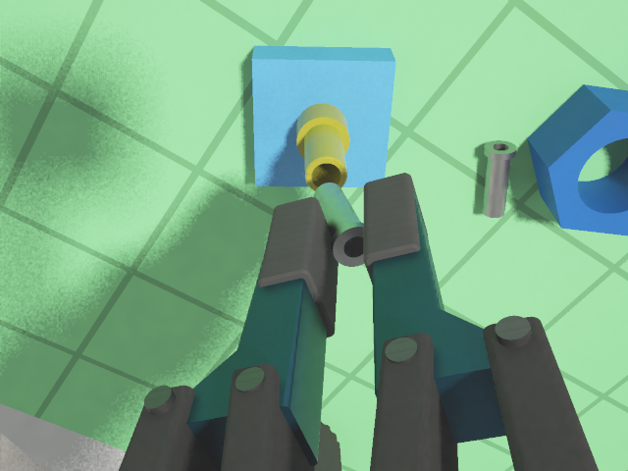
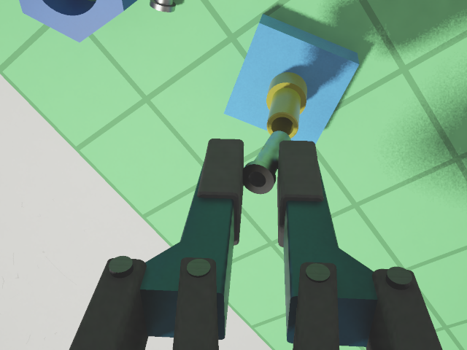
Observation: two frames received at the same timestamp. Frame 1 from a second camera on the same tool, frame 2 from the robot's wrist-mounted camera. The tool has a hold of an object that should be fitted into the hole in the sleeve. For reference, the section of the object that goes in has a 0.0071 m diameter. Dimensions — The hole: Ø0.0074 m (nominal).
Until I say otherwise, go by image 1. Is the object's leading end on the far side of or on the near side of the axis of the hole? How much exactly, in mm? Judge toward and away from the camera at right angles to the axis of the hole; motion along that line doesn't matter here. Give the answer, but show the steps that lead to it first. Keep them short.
Image 1: leading end at (328, 196), hole at (326, 176)
Image 2: leading end at (280, 141), hole at (282, 127)
Let g be the gap along the axis, d the offset away from image 1's camera, and s the offset to the right in image 1
s ≈ 0.0 mm
In image 1 it looks 4.7 mm out along the axis: 0.47 g + 0.88 d = 4.7
In image 2 it looks 4.4 mm out along the axis: 0.47 g - 0.87 d - 0.14 s = 4.4
Solving: g = 9.7 mm, d = 0.2 mm
Final answer: Far side, 0.2 mm
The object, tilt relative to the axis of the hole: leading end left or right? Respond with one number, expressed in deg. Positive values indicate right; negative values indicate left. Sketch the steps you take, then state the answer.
Leading end at (328, 196)
20 mm back along its center line: (351, 238)
If it were straight, that would be at (332, 243)
The difference has a component of 19.0 px right
At about 4.77 px/mm, that's 19.0 / 4.77 = 4.0 mm
Its tail end leans asin(4.0 / 20) = 12° that way, so its leading end points left
Final answer: -12
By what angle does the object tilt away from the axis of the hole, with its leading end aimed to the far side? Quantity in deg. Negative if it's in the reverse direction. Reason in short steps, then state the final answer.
Leading end at (328, 196)
20 mm back along its center line: (351, 238)
If it were straight, that would be at (332, 243)
The difference has a component of 2.1 px to the near side
At about 3.95 px/mm, that's 2.1 / 3.95 = 0.5 mm
Its tail end leans asin(0.5 / 20) = 1° that way, so its leading end points to the far side
Final answer: 1
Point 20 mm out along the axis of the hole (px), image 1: (330, 218)
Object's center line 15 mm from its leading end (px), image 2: (266, 164)
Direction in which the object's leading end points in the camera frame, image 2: [0.35, -0.50, 0.79]
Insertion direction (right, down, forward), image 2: [0.15, -0.55, 0.82]
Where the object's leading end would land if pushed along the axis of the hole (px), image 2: (282, 126)
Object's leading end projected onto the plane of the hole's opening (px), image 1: (326, 176)
